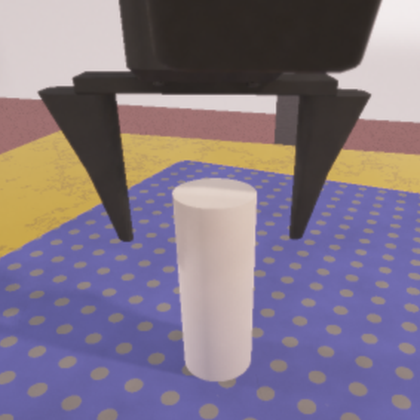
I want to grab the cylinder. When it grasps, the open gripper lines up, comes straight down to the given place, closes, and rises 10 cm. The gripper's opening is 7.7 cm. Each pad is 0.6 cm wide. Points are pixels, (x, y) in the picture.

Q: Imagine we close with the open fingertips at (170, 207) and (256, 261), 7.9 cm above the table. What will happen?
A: It's held firmly, and lifts cleanly.
